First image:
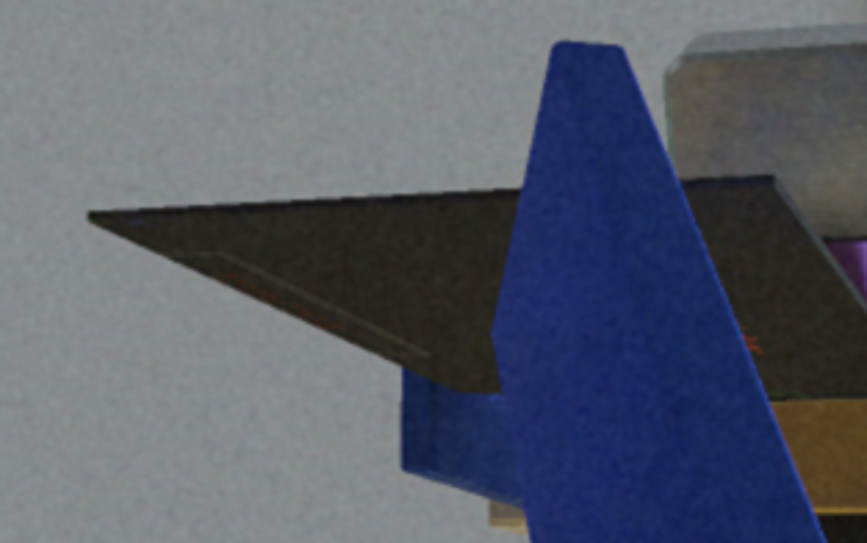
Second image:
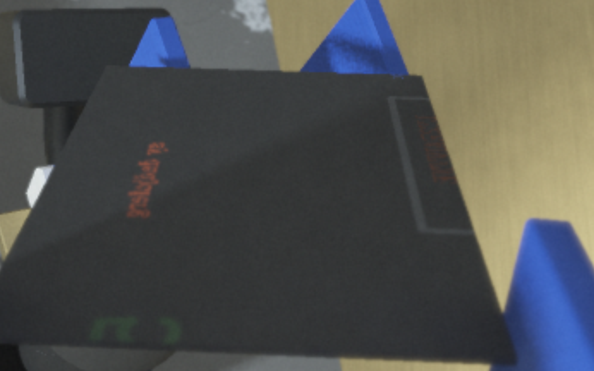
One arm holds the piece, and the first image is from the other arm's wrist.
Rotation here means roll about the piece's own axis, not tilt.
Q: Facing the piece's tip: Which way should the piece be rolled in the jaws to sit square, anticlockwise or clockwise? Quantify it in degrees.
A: Anticlockwise, 3°

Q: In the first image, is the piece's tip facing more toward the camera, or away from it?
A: Toward

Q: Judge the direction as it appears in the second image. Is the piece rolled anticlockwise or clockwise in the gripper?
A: Anticlockwise

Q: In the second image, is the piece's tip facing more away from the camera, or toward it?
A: Away
